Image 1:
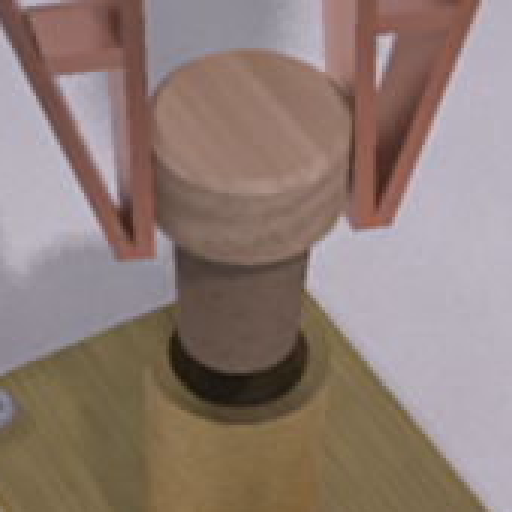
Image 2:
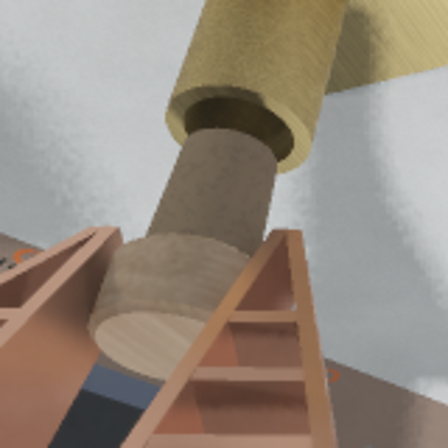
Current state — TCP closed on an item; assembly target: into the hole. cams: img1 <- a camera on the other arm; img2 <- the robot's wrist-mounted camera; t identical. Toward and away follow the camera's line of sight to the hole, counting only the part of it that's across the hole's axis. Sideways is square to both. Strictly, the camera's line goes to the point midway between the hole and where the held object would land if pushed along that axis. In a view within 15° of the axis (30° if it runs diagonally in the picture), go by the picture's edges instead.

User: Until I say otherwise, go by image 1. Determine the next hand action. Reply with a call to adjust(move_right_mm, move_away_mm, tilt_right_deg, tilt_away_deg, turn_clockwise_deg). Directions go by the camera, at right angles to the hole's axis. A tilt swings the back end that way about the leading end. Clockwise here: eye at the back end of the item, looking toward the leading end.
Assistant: adjust(0.2, 0.3, 0, 0, 0)
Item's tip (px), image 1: (237, 327)
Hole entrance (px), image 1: (238, 352)
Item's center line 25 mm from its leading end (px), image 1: (246, 149)
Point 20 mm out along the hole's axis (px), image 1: (245, 217)
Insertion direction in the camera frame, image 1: [0.03, 0.61, 0.79]
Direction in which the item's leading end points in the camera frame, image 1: [0.03, 0.61, 0.79]
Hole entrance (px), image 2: (239, 133)
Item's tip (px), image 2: (230, 158)
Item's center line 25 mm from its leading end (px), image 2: (183, 315)
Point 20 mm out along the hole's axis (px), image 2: (203, 252)
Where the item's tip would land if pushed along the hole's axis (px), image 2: (238, 134)
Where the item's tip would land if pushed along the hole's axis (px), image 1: (236, 354)
